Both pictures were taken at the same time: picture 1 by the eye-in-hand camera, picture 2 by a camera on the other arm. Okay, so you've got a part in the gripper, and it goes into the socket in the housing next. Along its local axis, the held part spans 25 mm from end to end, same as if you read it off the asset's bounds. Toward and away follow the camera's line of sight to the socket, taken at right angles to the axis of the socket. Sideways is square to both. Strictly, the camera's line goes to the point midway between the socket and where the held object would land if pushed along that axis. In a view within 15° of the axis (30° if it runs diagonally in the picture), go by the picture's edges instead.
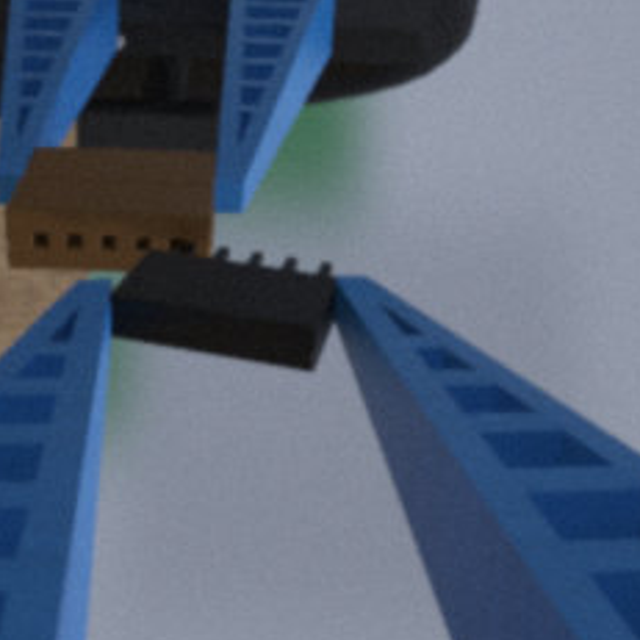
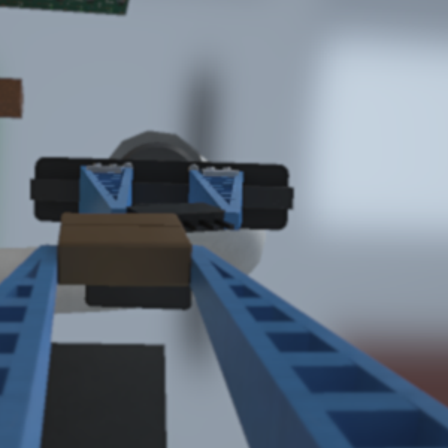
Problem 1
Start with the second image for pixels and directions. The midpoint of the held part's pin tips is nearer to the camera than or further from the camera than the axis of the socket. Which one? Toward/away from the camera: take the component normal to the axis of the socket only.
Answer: further
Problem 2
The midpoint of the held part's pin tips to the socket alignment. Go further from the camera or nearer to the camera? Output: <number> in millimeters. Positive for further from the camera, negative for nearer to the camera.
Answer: -9.1
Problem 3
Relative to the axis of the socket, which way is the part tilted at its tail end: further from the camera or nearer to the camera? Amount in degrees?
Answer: further, 0.1°
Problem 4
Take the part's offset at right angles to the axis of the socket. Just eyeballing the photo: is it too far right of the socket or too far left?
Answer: It's too far right.
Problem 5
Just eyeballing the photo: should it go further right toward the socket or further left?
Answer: It should go further left.
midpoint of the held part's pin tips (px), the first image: [258, 256]
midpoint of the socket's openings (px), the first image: [107, 242]
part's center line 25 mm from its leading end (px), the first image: [209, 332]
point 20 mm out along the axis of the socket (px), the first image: [86, 316]
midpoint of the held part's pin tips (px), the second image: [199, 229]
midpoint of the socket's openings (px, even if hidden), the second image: [118, 231]
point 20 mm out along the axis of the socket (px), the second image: [115, 210]
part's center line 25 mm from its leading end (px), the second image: [165, 213]
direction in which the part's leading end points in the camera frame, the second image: [0.28, 0.08, -0.96]
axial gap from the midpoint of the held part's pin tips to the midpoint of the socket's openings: 3.1 mm
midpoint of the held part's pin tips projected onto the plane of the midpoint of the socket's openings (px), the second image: [201, 233]
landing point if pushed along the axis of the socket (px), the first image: [258, 246]
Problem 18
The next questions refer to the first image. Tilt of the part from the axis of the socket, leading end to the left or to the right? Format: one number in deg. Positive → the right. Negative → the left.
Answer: 14.6
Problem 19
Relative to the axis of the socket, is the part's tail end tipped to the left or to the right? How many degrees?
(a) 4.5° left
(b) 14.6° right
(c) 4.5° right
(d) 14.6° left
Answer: d
